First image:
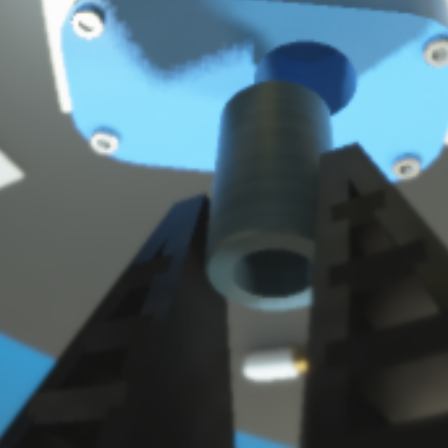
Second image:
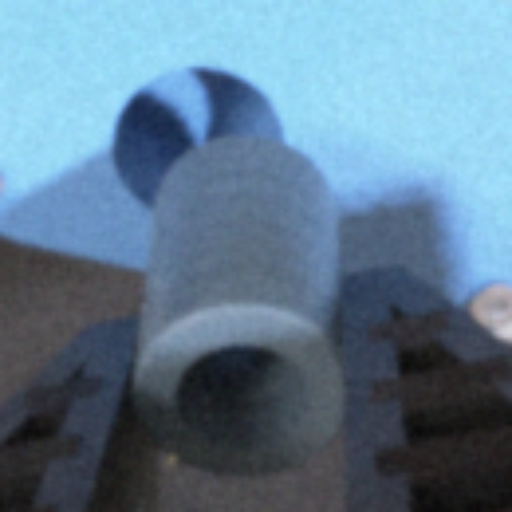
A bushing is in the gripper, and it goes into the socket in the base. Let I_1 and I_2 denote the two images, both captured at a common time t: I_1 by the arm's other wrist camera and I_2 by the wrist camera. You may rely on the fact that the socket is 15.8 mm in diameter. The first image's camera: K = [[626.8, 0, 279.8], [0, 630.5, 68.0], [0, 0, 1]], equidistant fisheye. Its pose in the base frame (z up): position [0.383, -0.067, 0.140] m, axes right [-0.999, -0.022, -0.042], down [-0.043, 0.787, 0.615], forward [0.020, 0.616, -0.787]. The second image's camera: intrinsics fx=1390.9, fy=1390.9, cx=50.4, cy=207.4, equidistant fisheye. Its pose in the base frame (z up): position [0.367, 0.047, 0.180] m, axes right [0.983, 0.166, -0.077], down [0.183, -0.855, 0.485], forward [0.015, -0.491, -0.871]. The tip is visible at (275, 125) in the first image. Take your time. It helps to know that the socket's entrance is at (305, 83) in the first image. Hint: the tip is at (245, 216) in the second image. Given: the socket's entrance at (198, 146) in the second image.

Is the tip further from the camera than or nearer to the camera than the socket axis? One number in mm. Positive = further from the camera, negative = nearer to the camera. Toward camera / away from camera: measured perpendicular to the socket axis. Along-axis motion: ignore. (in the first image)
-0.6
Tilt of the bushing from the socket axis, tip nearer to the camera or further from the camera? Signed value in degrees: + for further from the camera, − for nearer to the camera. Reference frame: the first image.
2
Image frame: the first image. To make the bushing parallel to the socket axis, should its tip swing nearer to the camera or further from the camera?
Nearer
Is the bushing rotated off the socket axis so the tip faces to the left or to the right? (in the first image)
Left
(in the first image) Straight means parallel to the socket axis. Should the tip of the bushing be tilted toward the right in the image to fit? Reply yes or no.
yes
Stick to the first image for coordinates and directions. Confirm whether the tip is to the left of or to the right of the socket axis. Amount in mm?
Left, 4.0 mm
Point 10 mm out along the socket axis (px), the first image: (304, 129)
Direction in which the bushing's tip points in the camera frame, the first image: [0.00, -0.59, 0.81]
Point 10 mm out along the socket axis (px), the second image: (200, 199)
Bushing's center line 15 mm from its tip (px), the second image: (243, 317)
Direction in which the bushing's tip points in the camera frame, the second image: [0.12, -0.51, 0.85]
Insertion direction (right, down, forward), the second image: [0.08, -0.48, 0.87]
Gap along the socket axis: 10.2 mm
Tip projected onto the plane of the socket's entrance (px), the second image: (239, 161)
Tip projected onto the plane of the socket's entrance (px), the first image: (278, 78)
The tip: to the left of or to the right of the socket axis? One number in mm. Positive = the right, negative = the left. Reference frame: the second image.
3.7
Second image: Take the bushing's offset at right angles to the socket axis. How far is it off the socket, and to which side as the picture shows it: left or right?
3.7 mm to the right
